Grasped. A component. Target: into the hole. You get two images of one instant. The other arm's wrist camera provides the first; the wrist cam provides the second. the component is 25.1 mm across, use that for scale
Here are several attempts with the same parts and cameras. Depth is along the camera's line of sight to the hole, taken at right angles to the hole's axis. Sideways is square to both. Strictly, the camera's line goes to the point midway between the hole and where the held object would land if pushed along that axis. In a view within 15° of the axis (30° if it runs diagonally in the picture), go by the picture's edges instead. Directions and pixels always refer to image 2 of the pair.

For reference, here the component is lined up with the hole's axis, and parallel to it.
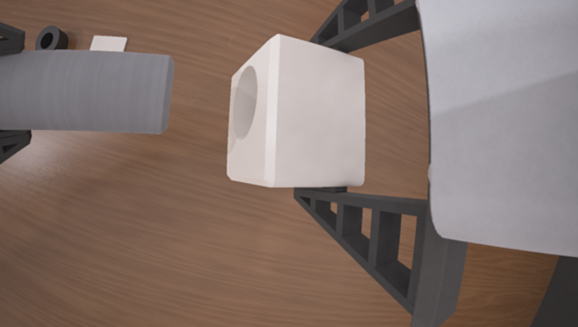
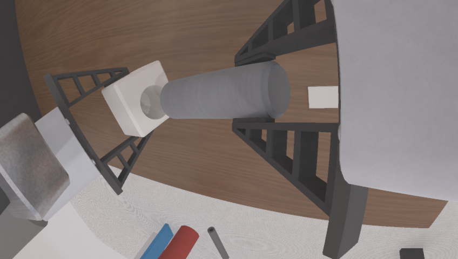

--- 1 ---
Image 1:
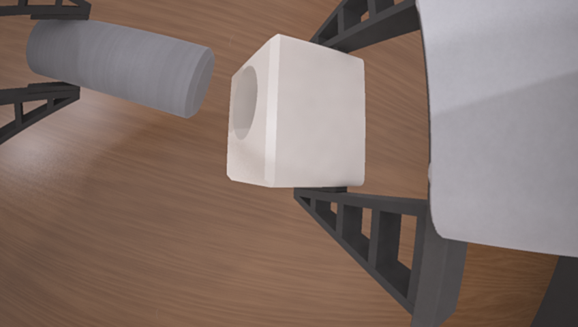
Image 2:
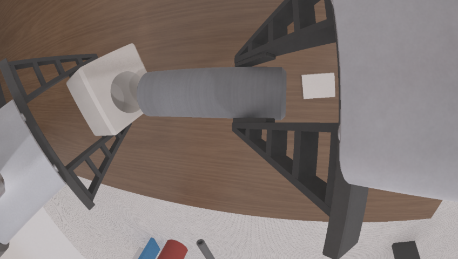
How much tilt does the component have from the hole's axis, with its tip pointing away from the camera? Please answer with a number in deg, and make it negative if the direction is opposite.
-18
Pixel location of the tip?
(147, 94)
